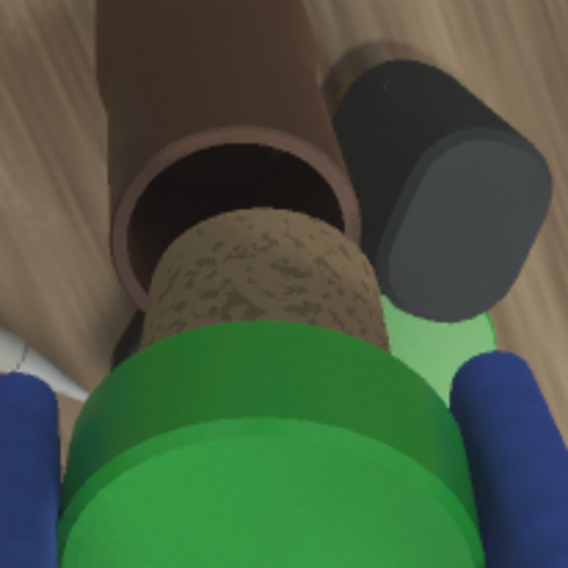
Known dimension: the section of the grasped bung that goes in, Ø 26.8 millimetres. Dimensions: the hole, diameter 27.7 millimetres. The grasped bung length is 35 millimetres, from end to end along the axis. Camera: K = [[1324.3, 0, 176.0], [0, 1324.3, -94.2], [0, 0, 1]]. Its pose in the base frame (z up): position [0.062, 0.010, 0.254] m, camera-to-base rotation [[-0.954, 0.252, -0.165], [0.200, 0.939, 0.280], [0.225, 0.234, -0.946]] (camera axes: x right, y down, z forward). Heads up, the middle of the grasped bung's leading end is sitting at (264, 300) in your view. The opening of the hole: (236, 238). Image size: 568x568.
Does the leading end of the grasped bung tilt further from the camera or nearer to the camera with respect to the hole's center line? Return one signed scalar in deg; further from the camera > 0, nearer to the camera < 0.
-4

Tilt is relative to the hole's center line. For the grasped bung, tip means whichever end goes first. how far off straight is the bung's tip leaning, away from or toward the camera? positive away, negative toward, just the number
-4°

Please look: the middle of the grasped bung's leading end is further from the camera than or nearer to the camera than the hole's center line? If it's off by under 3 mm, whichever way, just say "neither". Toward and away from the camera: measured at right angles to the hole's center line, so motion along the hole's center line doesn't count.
nearer

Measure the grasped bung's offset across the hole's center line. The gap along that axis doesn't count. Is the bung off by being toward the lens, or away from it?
Toward the lens, 5.5 mm.

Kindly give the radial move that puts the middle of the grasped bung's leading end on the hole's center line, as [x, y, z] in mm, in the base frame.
[2.0, 5.4, -0.8]

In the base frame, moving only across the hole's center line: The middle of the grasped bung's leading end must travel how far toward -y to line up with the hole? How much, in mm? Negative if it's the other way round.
-5.4

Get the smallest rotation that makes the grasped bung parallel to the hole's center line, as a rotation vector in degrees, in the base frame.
[4, -7, 0]
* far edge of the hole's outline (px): (252, 327)
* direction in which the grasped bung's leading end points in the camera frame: [0.05, -0.43, 0.90]
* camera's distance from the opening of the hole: 17.2 cm
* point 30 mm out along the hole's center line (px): (264, 404)
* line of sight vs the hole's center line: 35°
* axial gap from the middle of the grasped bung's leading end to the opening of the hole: 20.3 mm
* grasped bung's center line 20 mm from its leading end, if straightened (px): (288, 430)
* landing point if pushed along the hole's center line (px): (244, 199)
